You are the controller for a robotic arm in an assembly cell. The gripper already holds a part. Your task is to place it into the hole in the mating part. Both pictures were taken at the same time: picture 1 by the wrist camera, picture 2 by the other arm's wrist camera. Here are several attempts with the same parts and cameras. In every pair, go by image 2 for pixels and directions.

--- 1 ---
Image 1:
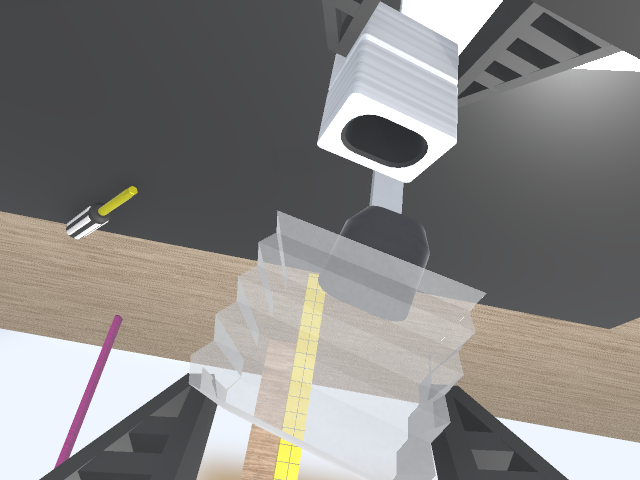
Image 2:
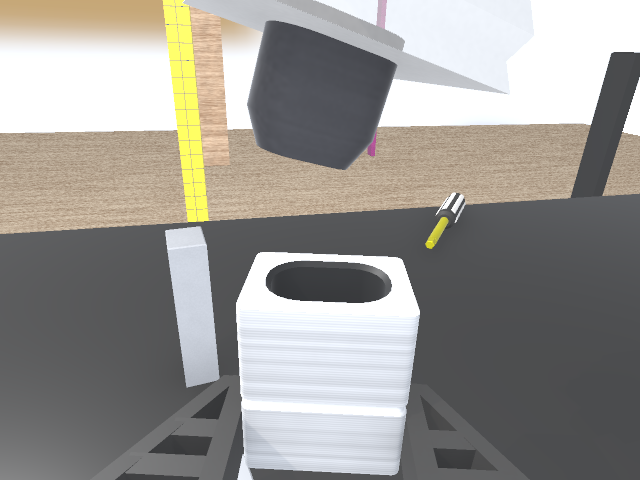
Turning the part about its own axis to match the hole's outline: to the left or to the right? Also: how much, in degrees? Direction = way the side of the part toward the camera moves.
23° left
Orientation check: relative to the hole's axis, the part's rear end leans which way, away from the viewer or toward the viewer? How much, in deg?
4° away
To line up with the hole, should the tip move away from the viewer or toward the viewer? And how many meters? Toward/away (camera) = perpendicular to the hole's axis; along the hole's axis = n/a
0.000 m
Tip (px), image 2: x=302, y=156
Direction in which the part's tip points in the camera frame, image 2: [-0.28, 0.91, 0.30]

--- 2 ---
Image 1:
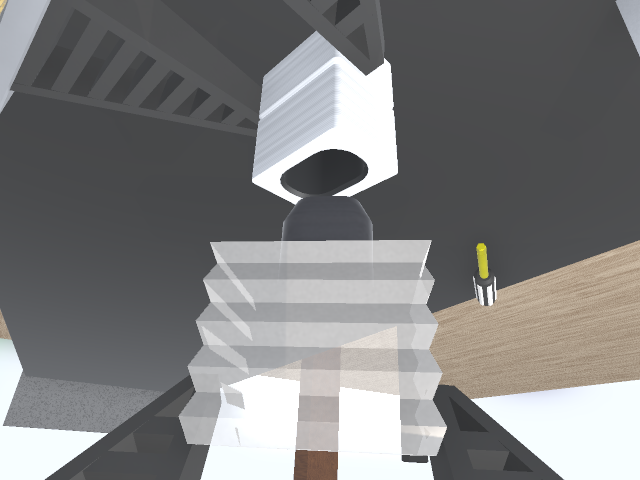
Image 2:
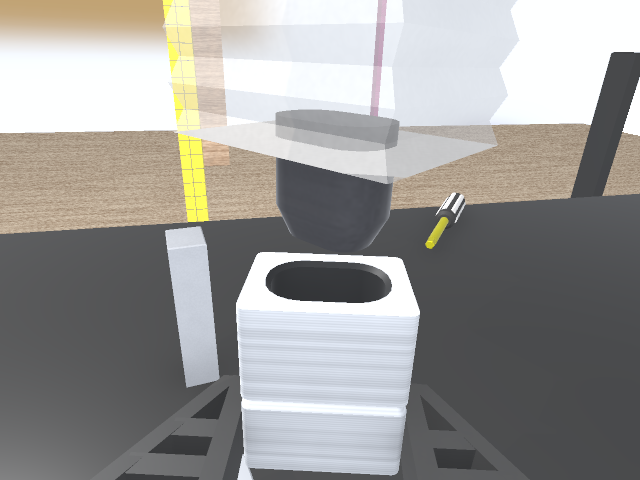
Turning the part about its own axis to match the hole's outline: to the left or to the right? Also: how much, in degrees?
39° right
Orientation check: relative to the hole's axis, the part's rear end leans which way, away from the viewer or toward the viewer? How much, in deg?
1° toward
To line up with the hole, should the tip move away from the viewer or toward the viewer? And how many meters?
0.002 m toward
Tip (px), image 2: x=329, y=235
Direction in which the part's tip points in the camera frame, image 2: [-0.03, 0.92, 0.40]
